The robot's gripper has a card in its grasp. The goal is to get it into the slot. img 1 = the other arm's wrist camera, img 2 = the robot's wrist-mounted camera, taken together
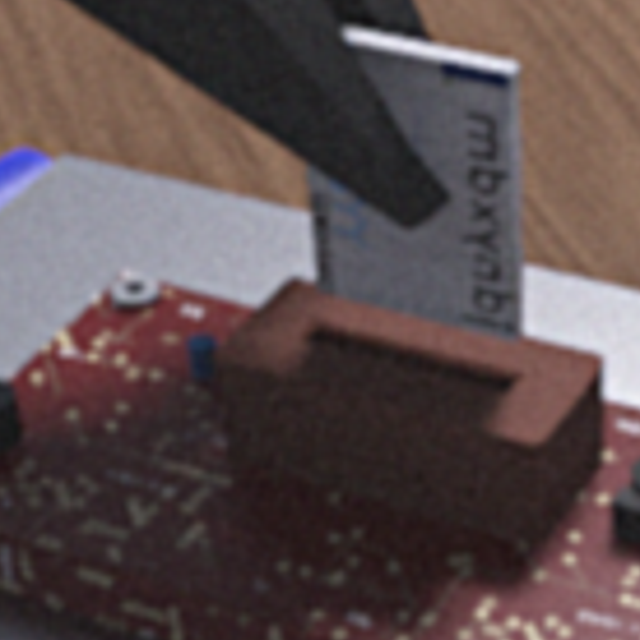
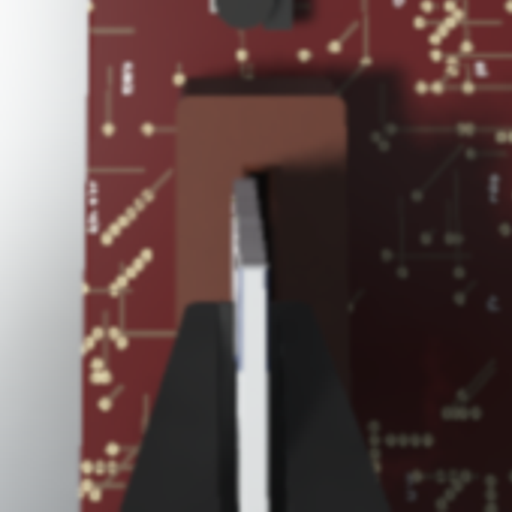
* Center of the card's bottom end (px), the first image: x=419, y=313
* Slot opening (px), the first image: x=408, y=355
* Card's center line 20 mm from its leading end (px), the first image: x=410, y=151
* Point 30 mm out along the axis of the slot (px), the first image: x=394, y=110
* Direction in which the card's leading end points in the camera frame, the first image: [0.04, 0.78, 0.63]
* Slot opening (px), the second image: x=262, y=299
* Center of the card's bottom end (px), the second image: x=243, y=307
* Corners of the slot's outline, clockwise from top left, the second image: x=248, y=171, x=274, y=171, x=277, y=432, x=249, y=432
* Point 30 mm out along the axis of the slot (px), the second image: x=276, y=412
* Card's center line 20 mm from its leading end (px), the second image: x=249, y=380
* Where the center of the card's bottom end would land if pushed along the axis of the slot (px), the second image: x=242, y=294
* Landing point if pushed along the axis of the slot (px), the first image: x=420, y=346
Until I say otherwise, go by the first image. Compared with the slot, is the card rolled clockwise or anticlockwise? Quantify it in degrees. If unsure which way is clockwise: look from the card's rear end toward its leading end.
0°
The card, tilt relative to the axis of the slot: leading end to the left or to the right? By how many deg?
0°
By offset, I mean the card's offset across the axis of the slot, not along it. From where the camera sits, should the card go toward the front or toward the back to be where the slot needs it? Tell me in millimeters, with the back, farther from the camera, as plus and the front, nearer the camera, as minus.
-1.5 mm
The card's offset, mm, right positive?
1.4 mm
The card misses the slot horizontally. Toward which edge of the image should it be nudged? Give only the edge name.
left
